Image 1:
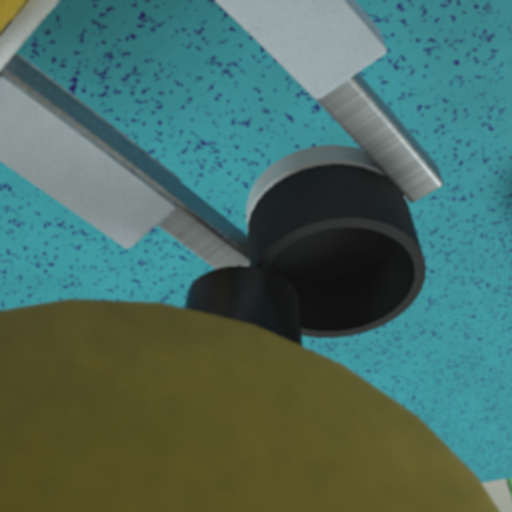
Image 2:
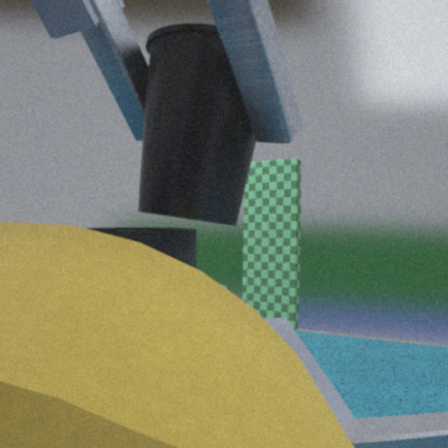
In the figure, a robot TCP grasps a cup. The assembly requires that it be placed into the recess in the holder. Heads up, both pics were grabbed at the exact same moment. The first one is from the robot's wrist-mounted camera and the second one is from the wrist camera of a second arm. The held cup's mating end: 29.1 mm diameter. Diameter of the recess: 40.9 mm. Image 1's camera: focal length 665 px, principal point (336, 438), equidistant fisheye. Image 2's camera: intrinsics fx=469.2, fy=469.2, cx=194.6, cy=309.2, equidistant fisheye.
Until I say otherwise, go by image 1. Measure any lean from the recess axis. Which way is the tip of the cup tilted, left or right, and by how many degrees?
Right, 6 degrees
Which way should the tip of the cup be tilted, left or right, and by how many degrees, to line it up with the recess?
Left, 6 degrees
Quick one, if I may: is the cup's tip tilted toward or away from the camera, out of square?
Toward
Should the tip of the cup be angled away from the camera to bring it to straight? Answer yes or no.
yes
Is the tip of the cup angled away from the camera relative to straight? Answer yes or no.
no
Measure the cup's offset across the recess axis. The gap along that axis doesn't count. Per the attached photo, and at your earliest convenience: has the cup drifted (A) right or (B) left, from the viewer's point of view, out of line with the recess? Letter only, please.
B
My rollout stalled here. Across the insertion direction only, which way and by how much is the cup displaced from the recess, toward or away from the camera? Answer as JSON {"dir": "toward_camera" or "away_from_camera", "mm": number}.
{"dir": "toward_camera", "mm": 2}
